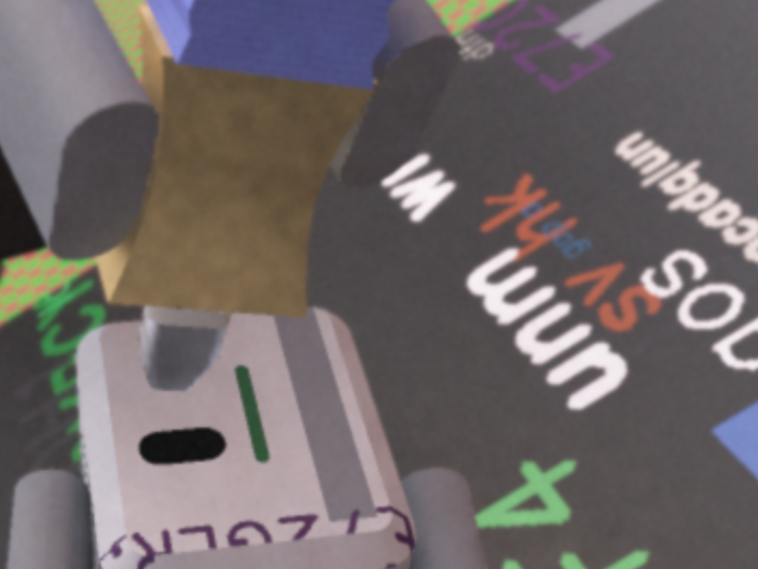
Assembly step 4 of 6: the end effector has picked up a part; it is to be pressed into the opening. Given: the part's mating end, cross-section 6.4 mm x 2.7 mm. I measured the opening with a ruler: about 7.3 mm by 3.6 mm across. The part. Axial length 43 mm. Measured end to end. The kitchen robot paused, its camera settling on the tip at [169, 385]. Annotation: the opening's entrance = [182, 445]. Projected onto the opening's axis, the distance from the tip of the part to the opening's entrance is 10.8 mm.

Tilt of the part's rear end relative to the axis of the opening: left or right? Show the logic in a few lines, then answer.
Tip at [169, 385]
30 mm back along its center line: [266, 5]
If it were straight, that would be at [176, 41]
The difference has a component of 91.7 px right
At about 16.25 px/mm, that's 91.7 / 16.25 = 5.6 mm
Its rear end leans asin(5.6 / 30) = 11° that way, so its tip points left
=> right
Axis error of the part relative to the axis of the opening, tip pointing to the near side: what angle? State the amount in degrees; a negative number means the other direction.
13
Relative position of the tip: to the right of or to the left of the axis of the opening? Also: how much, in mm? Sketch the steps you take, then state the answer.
Tip at [169, 385], opening at [182, 445]
Gap along the axis ≈ 10.8 mm
Pushed straight in, it lands at [167, 476]
Its miss has a component of 14.1 px left
Scale that way ≈ 12.3 px/mm
Offset = 14.1 / 12.3 = 1.1 mm
=> left, 1.1 mm
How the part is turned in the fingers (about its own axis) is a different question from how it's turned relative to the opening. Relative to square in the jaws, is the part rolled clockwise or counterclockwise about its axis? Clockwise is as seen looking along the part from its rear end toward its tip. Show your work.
Across its tip, its midline runs from [148, 383] to [189, 386]
Square in the fingers, that would run from [150, 387] to [188, 382]
So it's rolled about 15° clockwise
=> clockwise
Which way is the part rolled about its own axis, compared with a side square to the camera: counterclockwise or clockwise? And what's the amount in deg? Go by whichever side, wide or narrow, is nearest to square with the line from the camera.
counterclockwise, 19°
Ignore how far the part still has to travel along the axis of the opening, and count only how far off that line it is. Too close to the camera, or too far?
Too close.
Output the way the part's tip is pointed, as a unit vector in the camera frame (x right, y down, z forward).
[-0.22, 0.85, 0.48]
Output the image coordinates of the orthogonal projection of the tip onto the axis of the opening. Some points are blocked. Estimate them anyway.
[185, 354]
